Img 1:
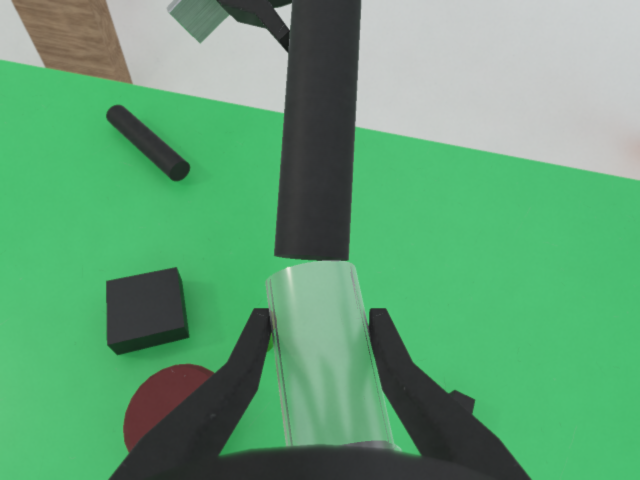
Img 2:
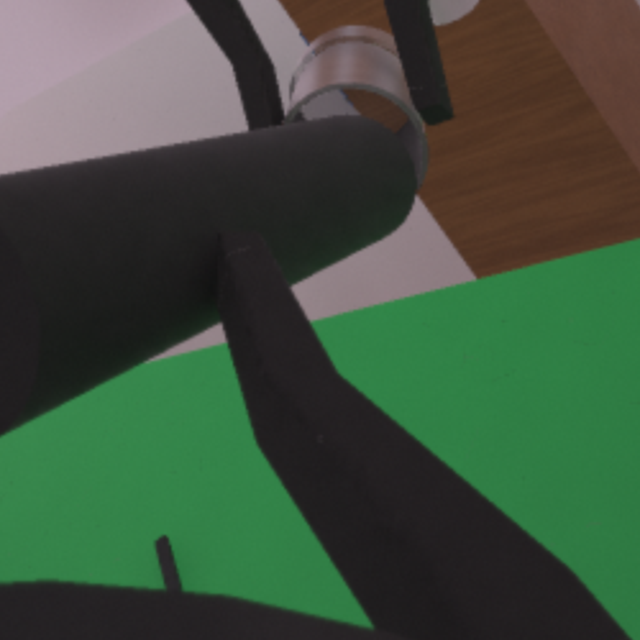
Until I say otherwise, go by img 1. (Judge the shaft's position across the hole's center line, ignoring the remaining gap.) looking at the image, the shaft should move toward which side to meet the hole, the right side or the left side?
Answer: the left side
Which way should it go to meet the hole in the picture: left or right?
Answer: Left
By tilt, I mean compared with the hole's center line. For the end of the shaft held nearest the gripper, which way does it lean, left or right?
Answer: right
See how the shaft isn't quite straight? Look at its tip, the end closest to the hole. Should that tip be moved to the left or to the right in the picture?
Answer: Right
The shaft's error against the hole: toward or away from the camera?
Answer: Away
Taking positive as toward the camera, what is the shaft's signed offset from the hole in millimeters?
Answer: -2.8 mm
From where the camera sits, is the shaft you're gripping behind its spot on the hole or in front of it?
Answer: Behind
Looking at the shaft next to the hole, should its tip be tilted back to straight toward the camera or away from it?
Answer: Its tip should be tilted back toward the camera.
